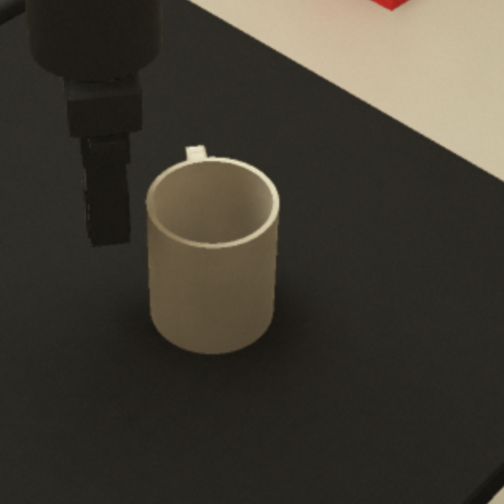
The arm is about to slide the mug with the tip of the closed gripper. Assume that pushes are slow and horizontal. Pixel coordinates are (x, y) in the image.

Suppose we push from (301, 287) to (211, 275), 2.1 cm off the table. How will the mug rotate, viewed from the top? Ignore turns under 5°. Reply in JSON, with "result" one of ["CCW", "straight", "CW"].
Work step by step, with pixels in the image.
In the image, it goes mostly left.
The center of mass is at (210, 256). Projected to the push's height, it's at (210, 277).
The push's line passes through the center of mass.
Pushing left, through the center of mass, slides it with almost no turn.
Answer: {"result": "straight"}
